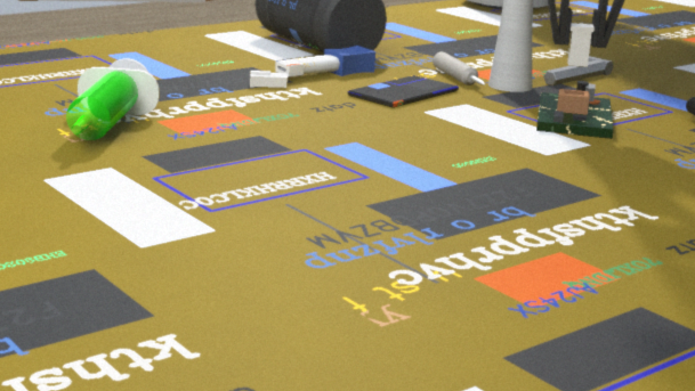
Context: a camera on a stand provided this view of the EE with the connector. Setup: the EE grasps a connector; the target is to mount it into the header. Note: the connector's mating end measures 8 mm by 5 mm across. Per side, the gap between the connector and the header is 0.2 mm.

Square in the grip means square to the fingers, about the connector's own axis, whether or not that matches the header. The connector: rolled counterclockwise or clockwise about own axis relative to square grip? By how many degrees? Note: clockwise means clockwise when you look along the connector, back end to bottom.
Hard to tell from this view: probably between 19.0° clockwise and 9.0° counterclockwise. A closer look or another angle would help.
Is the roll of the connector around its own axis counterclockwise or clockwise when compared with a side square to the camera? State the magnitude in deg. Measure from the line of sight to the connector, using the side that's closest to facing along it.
Can't tell exactly from this view: somewhere between 3.0° clockwise and 26.0° counterclockwise. A closer look or another angle would help.
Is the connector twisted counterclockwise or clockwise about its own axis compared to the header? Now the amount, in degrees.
Unclear from this view: probably between 2.0° counterclockwise and 30.0° counterclockwise. I'd look again from closer, or from another side.
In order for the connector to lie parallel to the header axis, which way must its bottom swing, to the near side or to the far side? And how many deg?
near side, 3.4°
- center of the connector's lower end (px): [577, 65]
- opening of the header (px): [574, 92]
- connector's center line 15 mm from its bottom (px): [581, 31]
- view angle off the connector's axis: 74.3°
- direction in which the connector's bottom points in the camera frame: [-0.01, 0.94, 0.33]
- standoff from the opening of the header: 13.0 mm
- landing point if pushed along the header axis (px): [574, 93]
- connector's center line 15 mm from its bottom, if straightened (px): [581, 31]
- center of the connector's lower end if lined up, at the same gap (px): [577, 63]
